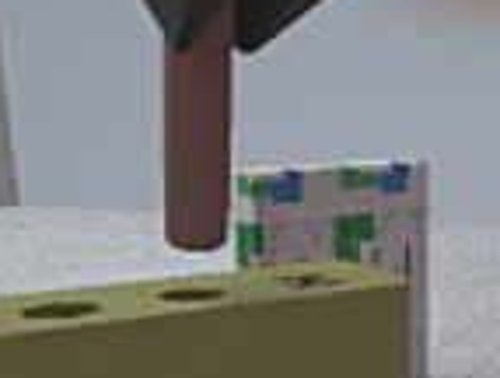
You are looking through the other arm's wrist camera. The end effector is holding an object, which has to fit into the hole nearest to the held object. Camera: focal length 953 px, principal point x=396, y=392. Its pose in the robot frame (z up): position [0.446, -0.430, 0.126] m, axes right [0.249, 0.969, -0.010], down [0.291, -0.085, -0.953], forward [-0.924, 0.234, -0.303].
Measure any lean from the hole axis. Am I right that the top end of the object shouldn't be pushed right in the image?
Yes

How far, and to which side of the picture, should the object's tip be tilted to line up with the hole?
4° to the right

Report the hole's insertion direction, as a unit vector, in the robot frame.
[0.00, 0.00, -1.00]
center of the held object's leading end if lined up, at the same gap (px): x=189, y=245

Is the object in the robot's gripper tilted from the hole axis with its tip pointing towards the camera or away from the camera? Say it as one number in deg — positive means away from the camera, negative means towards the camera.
6

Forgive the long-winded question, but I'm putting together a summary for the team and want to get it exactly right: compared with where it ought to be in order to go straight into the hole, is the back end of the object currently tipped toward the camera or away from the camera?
Toward
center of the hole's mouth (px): x=193, y=294

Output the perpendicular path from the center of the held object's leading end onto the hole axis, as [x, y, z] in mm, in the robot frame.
[-0.6, -2.0, 0.0]
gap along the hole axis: 14 mm
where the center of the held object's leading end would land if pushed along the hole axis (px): x=200, y=294
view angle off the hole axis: 79°

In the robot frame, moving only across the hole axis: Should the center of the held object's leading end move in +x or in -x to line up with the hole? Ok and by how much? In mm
Unclear from this view: probably between 9 mm -x and 12 mm +x. I'd look again from closer, or from another side.

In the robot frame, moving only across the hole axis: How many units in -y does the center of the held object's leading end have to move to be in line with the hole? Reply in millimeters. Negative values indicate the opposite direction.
2

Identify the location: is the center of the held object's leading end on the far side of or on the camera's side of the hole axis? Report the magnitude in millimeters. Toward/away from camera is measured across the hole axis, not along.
Hard to tell from this view: probably between 18 mm to the camera's side and 4 mm to the far side. A closer look or another angle would help.
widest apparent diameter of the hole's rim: 70 px
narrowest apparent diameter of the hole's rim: 14 px
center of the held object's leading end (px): x=196, y=245
